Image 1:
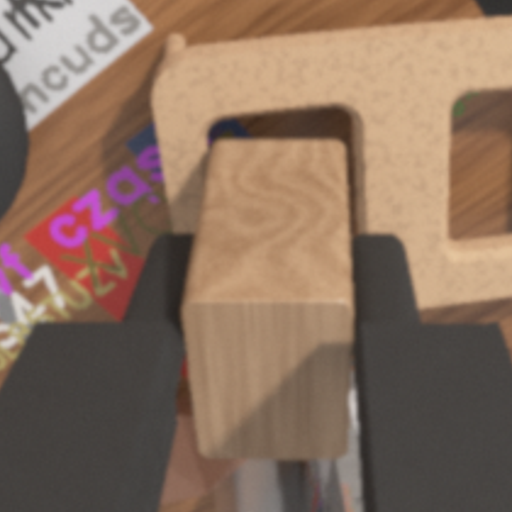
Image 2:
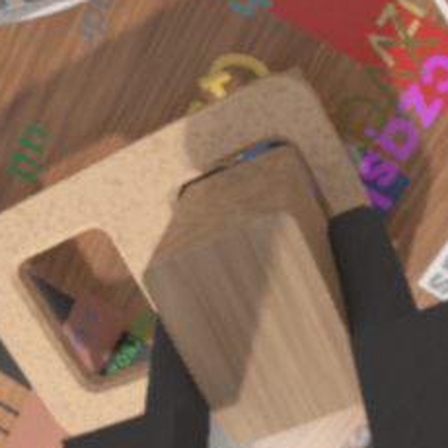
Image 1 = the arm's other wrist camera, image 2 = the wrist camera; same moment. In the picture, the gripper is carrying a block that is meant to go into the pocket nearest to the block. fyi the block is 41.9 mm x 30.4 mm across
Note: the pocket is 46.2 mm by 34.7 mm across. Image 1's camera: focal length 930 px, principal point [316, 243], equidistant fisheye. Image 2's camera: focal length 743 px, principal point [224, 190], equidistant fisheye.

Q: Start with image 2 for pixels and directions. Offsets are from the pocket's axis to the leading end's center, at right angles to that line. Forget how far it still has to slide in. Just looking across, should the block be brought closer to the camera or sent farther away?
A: farther away

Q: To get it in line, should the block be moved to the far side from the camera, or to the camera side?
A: To the far side from the camera, 2.6 mm.

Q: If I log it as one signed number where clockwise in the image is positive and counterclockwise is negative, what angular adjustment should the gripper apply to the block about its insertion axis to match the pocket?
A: -3°

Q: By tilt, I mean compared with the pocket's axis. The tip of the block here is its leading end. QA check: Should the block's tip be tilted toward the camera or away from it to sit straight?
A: The tip should be tilted 5° toward the camera.

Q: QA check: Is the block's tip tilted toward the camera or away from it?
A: The tip is tilted 5° away from the camera.

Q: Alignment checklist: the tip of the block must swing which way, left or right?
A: right
